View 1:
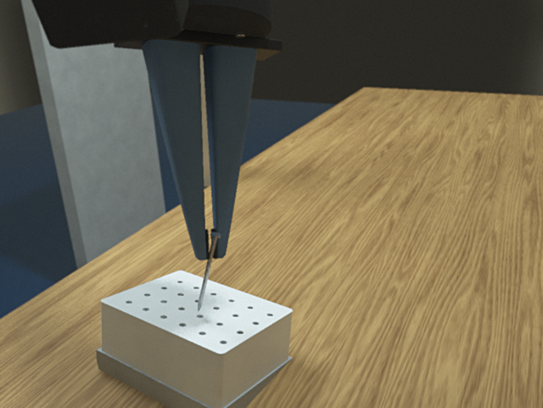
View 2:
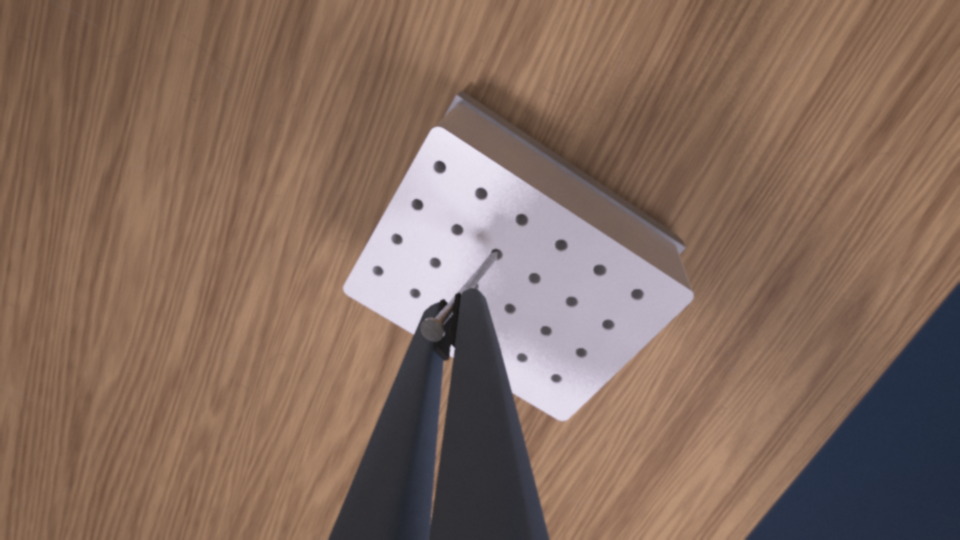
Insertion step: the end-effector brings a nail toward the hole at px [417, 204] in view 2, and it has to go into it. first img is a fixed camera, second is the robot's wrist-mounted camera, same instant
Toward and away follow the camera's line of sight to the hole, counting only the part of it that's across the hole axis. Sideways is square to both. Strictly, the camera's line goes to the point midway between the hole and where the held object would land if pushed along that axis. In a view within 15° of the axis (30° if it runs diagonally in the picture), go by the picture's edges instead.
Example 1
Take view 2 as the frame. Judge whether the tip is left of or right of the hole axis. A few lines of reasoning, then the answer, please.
Tip at (496, 252), hole at (417, 204)
Gap along the axis ≈ 4.0 mm
Pushed straight in, it lands at (498, 246)
Its miss has a component of 91.7 px right
Scale that way ≈ 3.25 px/mm
Offset = 91.7 / 3.25 = 28.2 mm
Answer: right
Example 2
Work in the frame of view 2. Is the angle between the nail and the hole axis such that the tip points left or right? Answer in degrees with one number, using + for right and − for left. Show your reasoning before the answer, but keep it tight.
Tip at (496, 252)
30 mm back along its center line: (461, 295)
If it were straight, that would be at (480, 305)
The difference has a component of 21.8 px left
At about 3.91 px/mm, that's 21.8 / 3.91 = 5.6 mm
Its tail end leans asin(5.6 / 30) = 11° that way, so its tip points right
Answer: 11
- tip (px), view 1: (198, 311)
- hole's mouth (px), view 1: (240, 332)
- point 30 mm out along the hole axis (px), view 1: (243, 280)
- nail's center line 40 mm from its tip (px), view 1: (212, 248)
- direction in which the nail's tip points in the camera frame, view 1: [-0.24, 0.92, 0.31]
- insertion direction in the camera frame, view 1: [-0.07, 0.97, 0.24]
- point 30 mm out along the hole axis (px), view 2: (385, 248)
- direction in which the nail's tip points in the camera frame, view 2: [0.33, -0.39, 0.86]
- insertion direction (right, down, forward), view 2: [0.17, -0.48, 0.86]
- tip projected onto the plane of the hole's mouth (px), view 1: (198, 318)
